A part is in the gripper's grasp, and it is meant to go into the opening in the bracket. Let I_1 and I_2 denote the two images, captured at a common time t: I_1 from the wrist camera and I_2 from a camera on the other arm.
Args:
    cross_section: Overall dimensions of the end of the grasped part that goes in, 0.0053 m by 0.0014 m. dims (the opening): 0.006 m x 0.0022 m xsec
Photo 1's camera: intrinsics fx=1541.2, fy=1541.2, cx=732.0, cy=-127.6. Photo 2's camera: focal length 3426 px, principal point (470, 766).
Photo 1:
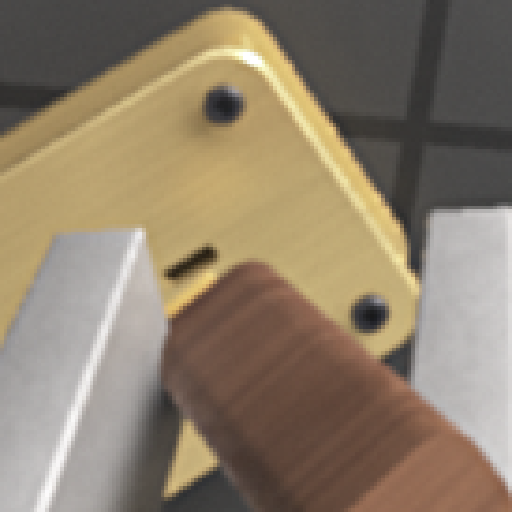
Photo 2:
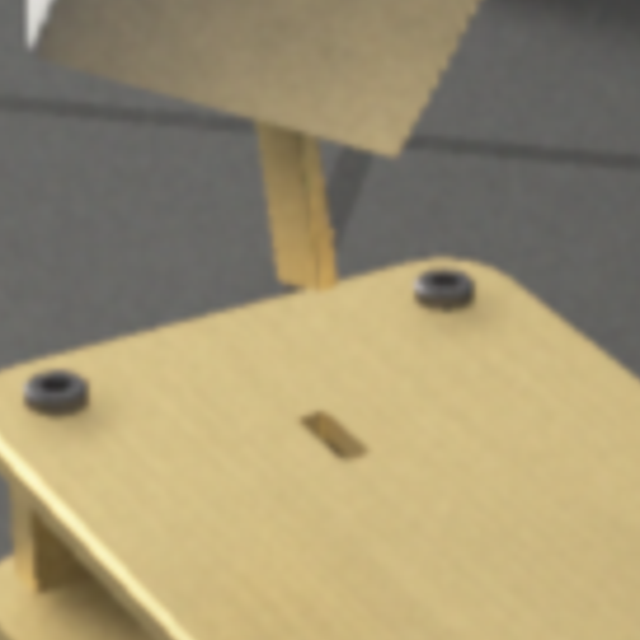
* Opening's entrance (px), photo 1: (189, 267)
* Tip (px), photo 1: (190, 295)
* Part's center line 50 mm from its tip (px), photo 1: (355, 475)
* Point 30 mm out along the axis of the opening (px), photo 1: (182, 411)
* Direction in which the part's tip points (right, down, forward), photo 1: [-0.53, -0.02, 0.85]
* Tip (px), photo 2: (308, 283)
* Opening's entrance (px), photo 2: (334, 435)
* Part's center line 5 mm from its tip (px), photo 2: (296, 202)
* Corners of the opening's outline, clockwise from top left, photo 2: (294, 418), (325, 409), (373, 453), (343, 462)
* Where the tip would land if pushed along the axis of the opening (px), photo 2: (308, 432)
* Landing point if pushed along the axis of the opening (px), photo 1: (192, 252)
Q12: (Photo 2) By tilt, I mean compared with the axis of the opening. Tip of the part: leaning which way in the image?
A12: Right
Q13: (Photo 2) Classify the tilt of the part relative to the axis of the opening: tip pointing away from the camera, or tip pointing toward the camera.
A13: Toward
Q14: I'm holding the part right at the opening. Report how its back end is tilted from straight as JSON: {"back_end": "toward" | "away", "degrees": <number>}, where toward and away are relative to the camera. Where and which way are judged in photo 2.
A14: {"back_end": "away", "degrees": 14}
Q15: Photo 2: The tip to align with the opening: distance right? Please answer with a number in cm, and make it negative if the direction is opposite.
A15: 0.16
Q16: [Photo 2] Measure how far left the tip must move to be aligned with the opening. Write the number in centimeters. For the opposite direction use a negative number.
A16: -0.16
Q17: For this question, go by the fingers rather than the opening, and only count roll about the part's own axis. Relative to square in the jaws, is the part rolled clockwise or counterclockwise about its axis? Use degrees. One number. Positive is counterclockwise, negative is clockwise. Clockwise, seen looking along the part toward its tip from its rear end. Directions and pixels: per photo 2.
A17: 31
